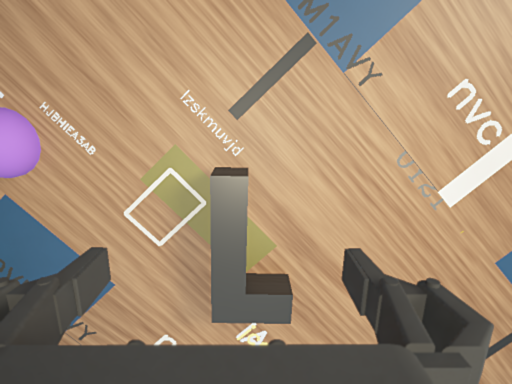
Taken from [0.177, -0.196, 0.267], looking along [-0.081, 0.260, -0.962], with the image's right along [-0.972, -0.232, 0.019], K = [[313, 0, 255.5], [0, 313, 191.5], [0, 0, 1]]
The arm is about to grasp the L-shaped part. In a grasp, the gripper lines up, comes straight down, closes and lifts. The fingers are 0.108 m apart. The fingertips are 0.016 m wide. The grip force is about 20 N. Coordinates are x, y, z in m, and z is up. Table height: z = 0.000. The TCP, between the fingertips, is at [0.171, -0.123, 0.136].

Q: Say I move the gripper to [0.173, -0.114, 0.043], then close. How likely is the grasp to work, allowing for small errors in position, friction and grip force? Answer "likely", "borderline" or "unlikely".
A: unlikely

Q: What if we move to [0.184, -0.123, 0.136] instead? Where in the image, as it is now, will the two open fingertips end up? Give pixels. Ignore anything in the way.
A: [81, 257] and [316, 258]

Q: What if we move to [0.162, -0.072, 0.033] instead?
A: [167, 258] and [298, 259]

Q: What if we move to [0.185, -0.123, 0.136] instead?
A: [79, 257] and [314, 258]

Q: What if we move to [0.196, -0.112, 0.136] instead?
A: [53, 274] and [286, 274]
